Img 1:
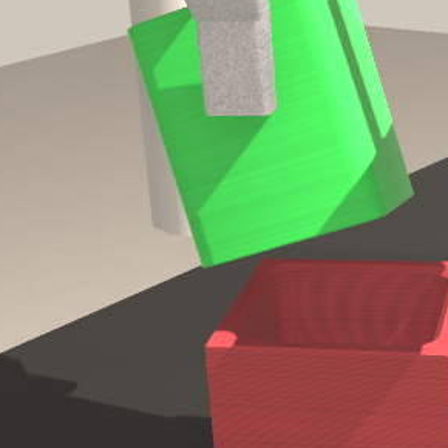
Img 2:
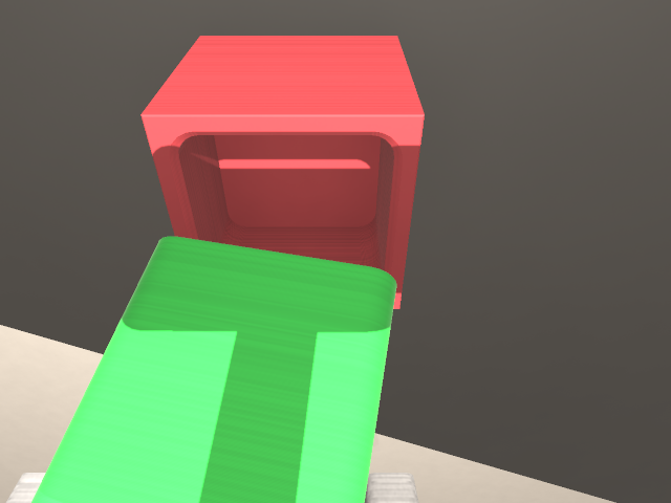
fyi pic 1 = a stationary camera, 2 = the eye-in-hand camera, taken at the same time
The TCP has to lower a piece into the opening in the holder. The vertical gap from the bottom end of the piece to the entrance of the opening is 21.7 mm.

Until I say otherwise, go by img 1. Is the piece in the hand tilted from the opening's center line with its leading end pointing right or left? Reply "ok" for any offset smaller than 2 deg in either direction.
right
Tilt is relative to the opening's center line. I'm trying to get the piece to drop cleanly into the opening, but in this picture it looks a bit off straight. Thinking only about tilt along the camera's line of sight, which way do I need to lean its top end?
Toward the camera
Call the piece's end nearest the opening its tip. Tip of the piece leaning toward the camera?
Yes
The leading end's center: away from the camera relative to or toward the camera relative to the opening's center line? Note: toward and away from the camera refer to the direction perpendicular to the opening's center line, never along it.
away
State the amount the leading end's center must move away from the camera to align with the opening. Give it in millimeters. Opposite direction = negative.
-2.2
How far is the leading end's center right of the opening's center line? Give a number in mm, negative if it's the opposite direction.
-8.9
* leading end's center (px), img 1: (312, 230)
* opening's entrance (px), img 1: (346, 301)
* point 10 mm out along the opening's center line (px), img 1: (345, 269)
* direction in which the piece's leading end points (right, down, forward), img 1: [0.30, 0.95, 0.09]
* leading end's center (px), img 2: (286, 307)
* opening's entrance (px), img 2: (291, 228)
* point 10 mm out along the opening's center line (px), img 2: (288, 251)
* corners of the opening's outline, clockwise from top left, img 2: (171, 138), (396, 138), (382, 297), (210, 297)
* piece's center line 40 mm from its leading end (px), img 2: (238, 472)
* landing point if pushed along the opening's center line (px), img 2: (292, 253)
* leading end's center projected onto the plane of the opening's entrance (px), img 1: (316, 299)
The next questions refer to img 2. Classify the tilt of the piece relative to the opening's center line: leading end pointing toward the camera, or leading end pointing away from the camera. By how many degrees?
toward, 18.7 deg
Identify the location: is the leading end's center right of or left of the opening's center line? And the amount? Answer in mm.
right, 1.1 mm
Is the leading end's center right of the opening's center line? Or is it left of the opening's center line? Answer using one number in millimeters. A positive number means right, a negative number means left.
1.1
